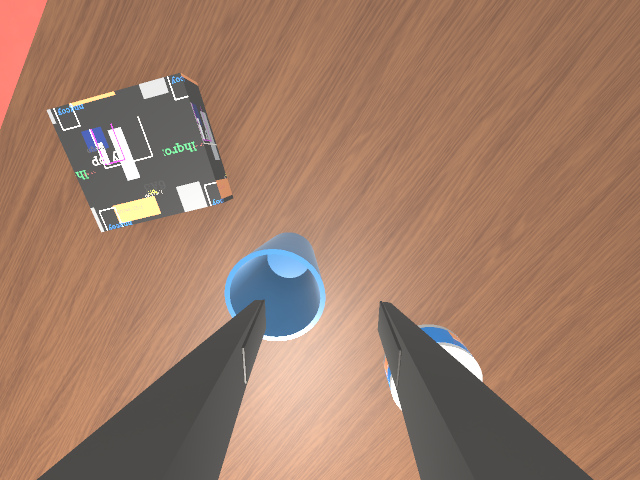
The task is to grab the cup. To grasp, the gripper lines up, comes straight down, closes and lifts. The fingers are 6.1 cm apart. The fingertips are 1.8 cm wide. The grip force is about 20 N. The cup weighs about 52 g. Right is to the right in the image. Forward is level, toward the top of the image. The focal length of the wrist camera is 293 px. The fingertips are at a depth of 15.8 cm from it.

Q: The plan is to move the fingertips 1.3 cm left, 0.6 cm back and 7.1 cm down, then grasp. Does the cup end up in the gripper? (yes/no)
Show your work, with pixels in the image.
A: Open fingertips: (267, 274) and (345, 275)
Their height above the table: 5.1 cm
Way in: clear.
The fingers overlap it by 3.3 cm from their tips.
Width at the pads: 0.5 cm
Once gripped, the pads press on it about 10° from head-on.
Weight: about 52 g
Center of mass: (283, 272), 3.0 cm horizontally from the middle of where it's gripped
The pads can hold that.
Answer: yes

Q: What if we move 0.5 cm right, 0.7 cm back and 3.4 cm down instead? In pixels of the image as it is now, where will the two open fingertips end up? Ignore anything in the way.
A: (284, 296) and (376, 298)

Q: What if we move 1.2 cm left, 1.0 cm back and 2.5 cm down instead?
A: (255, 307) and (352, 308)

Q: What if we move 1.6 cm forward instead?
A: (264, 286) and (380, 288)

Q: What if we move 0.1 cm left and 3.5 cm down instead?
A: (273, 286) and (367, 288)

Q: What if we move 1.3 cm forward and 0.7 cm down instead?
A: (266, 286) and (377, 288)

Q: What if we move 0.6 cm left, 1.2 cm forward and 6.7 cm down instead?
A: (274, 254) and (355, 255)

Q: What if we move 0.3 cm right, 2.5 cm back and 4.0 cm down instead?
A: (283, 316) and (371, 318)
